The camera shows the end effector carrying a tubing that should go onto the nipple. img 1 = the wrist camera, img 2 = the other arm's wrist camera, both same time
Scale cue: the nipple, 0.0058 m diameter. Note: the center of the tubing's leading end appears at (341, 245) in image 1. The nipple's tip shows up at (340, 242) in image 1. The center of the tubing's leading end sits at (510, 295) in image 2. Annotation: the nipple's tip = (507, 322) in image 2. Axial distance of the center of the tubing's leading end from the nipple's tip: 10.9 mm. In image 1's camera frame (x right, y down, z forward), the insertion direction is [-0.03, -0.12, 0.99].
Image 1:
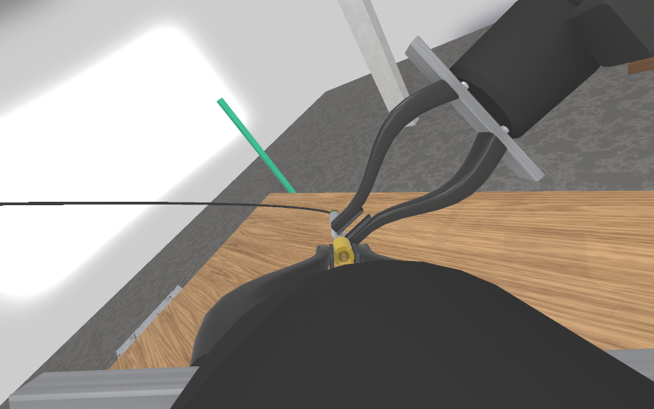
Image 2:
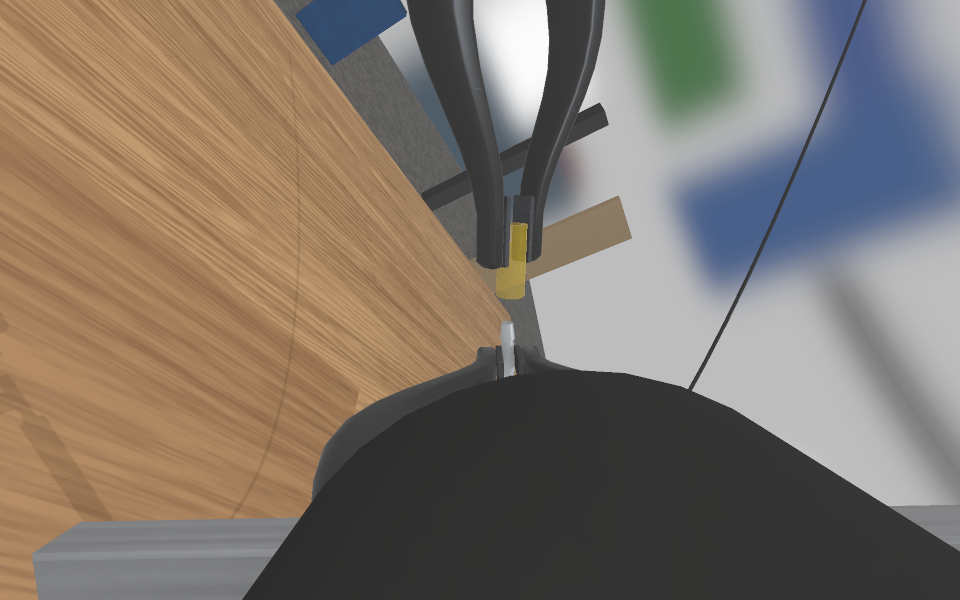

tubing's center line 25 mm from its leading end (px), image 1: (343, 255)
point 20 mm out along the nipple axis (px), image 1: (343, 251)
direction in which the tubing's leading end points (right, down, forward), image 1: [-0.01, -0.07, 1.00]
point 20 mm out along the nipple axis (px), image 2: (506, 271)
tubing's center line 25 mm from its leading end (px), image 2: (512, 228)
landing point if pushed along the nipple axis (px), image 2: (510, 323)
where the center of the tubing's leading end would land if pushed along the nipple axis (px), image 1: (340, 240)
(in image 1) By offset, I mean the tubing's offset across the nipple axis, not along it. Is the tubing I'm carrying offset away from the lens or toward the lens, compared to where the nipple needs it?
It's offset toward the lens.
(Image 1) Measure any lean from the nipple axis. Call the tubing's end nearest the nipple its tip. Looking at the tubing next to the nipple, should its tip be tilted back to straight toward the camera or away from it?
Its tip should be tilted back toward the camera.
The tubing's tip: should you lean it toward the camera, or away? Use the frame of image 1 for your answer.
toward
